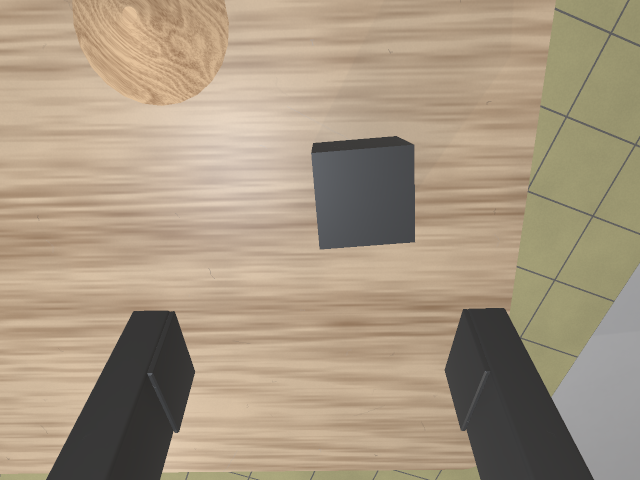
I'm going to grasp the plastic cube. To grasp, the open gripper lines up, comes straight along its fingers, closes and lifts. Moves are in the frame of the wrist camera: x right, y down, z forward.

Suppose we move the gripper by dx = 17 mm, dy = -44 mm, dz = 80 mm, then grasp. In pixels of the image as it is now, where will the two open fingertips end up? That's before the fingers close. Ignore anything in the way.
(287, 193) and (433, 191)

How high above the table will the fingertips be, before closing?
23 mm

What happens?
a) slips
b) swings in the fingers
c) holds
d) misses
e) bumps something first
c

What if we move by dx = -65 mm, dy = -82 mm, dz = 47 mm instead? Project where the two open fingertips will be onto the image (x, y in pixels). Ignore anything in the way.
(42, 72) and (221, 70)

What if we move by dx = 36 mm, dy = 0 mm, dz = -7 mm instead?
(340, 351) and (629, 349)
